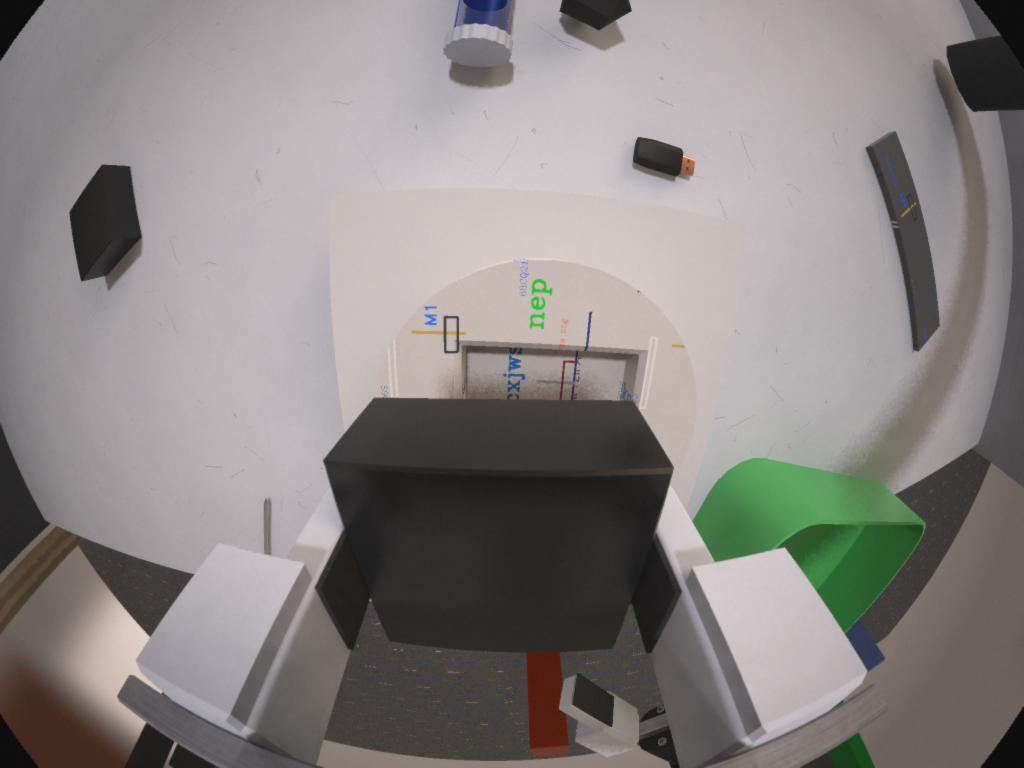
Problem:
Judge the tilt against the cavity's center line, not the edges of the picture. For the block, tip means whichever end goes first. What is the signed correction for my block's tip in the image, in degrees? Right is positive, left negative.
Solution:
-2°

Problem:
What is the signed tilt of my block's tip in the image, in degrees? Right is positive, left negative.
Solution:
2°

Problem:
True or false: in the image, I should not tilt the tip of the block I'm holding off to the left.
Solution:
False

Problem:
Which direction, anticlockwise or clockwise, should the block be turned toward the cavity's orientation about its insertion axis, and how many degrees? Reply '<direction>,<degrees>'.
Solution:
clockwise,3

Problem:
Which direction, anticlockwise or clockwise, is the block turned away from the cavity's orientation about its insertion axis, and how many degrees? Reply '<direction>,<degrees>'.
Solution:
anticlockwise,3

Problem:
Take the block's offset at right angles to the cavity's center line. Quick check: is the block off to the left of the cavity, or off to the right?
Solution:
It's off to the left.

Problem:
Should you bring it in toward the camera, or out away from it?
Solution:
Out away from it

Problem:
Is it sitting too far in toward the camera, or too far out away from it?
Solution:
Too far in toward the camera
